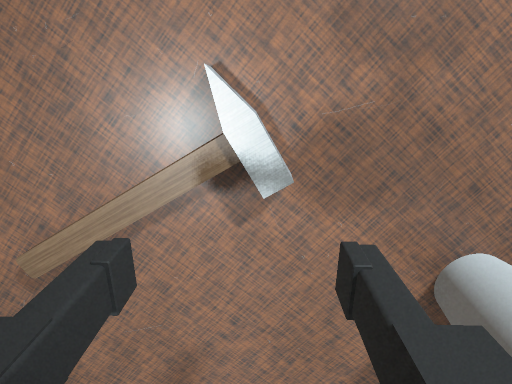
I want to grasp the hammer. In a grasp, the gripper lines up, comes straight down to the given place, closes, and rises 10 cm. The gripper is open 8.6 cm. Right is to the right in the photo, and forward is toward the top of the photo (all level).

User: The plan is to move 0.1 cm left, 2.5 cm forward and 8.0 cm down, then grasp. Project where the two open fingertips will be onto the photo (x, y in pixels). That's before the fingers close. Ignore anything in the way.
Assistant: [177, 162] and [309, 164]

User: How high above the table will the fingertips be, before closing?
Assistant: 2.8 cm

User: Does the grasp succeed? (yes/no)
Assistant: no
